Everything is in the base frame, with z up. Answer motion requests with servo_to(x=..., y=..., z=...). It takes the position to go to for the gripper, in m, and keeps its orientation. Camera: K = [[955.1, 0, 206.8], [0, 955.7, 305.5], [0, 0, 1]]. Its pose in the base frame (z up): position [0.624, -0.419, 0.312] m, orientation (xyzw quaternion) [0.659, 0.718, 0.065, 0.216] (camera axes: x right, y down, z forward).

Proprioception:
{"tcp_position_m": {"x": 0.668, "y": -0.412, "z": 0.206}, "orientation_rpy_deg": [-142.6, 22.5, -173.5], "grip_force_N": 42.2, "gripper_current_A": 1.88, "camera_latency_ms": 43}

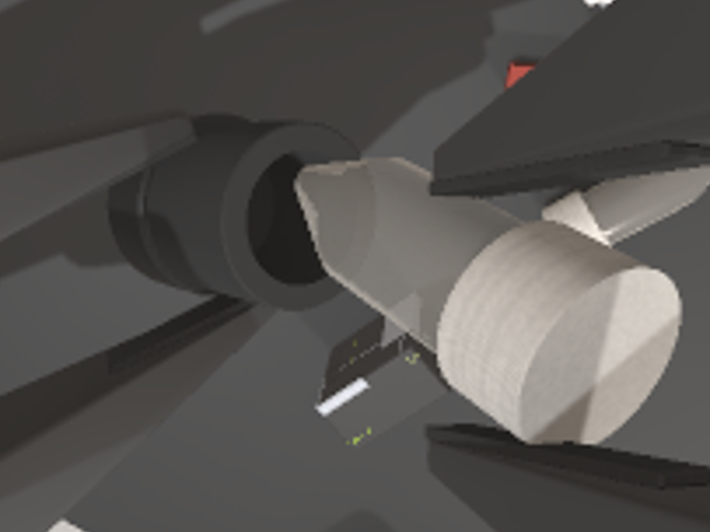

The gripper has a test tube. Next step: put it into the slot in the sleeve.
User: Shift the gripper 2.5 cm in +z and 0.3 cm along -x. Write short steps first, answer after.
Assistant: Now at {"x": 0.668, "y": -0.412, "z": 0.206}
Move by {"x": -0.003, "y": 0.000, "z": 0.025}
x: 0.668 - 0.003 = 0.665
y: -0.412 + 0.000 = -0.412
z: 0.206 + 0.025 = 0.231
Answer: servo_to(x=0.665, y=-0.412, z=0.231)
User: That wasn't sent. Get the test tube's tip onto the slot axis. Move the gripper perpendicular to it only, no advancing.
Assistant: servo_to(x=0.675, y=-0.407, z=0.203)
